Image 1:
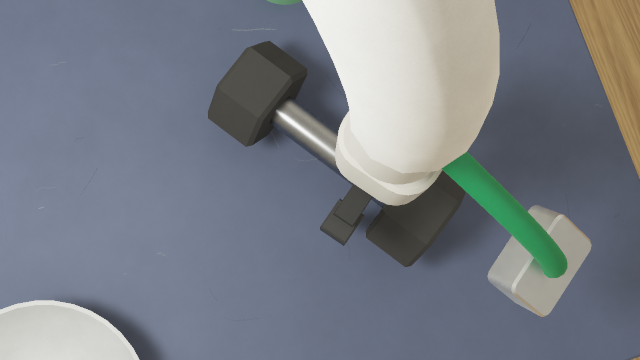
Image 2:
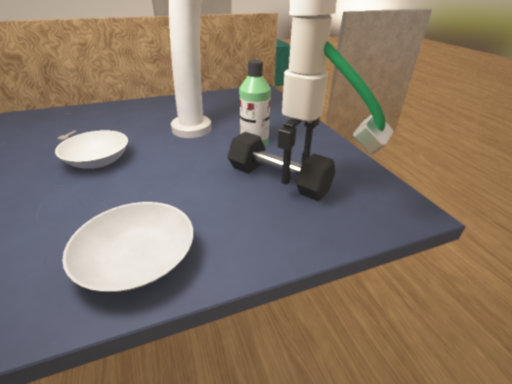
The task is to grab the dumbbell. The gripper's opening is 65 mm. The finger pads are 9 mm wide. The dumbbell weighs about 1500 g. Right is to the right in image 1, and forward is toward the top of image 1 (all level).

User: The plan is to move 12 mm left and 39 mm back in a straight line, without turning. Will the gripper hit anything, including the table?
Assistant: Yes
